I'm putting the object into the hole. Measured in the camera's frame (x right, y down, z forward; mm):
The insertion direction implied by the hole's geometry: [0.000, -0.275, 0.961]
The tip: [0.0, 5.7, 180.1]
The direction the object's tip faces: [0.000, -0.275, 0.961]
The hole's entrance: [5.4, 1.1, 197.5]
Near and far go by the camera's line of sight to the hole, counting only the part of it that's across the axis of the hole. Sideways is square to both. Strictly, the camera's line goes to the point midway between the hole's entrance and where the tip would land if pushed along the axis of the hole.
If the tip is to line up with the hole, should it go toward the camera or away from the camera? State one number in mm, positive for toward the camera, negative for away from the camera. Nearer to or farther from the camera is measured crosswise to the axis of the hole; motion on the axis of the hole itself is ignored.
-0.7
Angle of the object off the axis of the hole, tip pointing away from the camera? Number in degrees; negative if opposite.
0.0
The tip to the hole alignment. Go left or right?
Right
